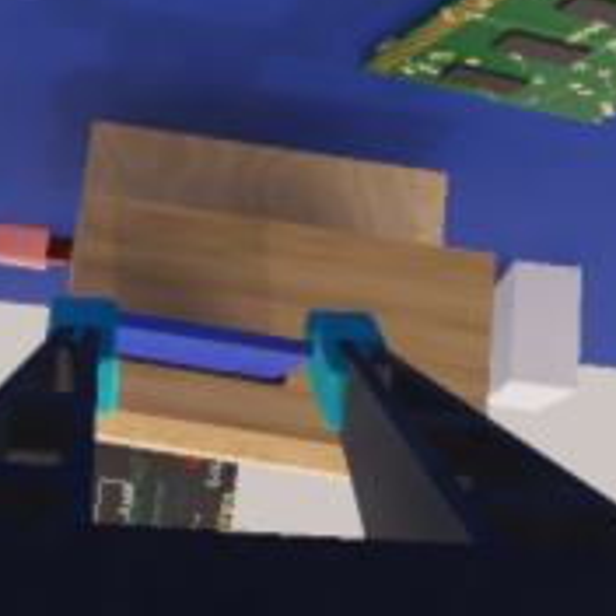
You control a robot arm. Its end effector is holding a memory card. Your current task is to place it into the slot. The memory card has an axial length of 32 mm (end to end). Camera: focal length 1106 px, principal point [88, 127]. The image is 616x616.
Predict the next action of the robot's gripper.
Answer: It's lined up and straight, so slide it straight in.
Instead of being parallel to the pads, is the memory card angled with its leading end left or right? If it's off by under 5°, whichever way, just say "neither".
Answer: neither
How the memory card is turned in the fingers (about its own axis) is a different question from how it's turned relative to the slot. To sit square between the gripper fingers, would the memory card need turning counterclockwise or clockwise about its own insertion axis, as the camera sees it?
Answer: Counterclockwise
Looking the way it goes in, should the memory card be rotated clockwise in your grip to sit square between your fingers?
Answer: No
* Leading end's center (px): [195, 358]
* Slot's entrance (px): [198, 356]
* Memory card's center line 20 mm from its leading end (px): [207, 345]
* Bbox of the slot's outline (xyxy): [110, 328, 286, 384]
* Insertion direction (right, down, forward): [0.01, 0.29, 0.96]
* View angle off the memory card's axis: 7°
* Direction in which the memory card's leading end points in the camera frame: [0.01, 0.29, 0.96]
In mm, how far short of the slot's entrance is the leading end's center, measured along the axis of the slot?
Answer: Unclear from nearly end-on: about 0 to 13 mm. A side view would settle it.
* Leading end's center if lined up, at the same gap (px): [199, 355]
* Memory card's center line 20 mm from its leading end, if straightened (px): [208, 345]
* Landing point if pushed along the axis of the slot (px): [194, 359]
